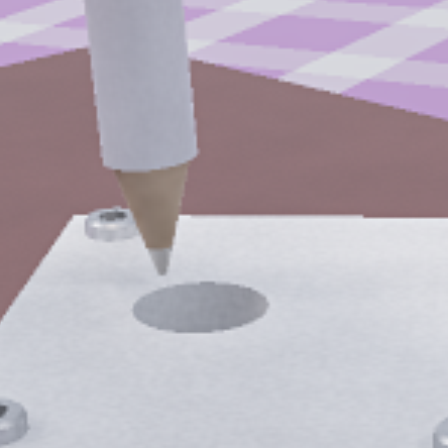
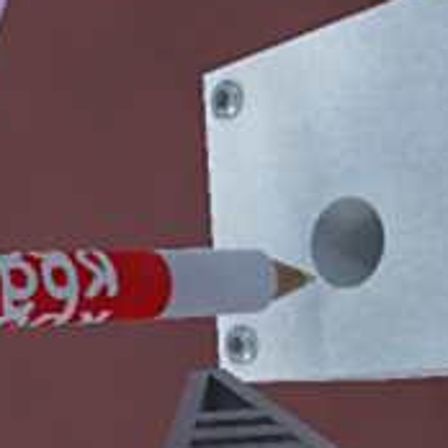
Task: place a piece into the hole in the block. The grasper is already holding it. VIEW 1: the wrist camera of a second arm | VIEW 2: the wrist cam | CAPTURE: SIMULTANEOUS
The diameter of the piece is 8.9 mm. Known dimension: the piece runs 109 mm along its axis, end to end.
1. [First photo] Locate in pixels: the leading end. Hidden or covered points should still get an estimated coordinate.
[162, 273]

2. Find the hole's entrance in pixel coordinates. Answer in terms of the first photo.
[200, 306]

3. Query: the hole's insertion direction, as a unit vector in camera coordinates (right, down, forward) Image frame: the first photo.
[0.06, 0.93, 0.37]

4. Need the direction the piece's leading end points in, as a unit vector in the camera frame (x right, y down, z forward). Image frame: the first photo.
[0.11, 0.93, 0.36]

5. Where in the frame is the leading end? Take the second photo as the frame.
[314, 278]

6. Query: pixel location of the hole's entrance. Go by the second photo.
[346, 242]

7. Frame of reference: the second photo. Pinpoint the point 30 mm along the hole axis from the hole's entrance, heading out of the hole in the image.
[178, 233]

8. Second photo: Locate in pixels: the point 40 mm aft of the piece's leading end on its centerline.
[84, 286]

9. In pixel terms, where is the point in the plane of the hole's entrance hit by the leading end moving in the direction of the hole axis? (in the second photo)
[320, 278]

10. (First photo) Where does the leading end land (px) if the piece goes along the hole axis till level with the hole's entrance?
[163, 286]

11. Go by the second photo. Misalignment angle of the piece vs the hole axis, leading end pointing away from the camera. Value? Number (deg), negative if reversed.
0

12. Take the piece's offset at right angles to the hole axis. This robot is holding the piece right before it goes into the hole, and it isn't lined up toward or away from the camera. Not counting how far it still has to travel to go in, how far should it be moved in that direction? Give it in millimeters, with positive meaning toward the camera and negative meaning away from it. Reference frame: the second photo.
+4.0 mm

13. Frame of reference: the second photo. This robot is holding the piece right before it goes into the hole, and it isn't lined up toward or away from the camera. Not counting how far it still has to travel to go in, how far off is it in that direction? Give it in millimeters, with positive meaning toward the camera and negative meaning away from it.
-4.0 mm

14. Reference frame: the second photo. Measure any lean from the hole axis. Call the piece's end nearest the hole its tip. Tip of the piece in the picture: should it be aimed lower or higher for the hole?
lower
